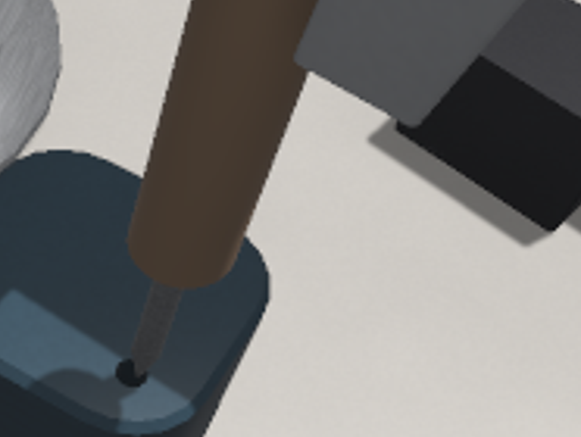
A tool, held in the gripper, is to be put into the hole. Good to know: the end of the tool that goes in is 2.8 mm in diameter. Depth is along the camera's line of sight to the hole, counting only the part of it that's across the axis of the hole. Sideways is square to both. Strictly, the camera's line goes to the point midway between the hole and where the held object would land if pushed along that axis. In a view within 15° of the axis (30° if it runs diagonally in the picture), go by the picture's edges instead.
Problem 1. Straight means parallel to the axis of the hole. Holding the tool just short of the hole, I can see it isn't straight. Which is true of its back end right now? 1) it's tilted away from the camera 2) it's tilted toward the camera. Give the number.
2
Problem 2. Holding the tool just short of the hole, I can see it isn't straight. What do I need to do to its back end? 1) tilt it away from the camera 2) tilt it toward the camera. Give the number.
1
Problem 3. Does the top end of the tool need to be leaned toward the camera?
No
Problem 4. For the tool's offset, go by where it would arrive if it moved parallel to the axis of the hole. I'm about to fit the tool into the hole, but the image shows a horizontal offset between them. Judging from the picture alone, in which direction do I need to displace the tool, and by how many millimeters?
Left, 1 mm.
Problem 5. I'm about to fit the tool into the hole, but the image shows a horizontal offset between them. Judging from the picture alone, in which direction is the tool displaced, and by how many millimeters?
Right, 1 mm.
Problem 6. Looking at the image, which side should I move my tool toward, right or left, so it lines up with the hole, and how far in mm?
Left, 1 mm
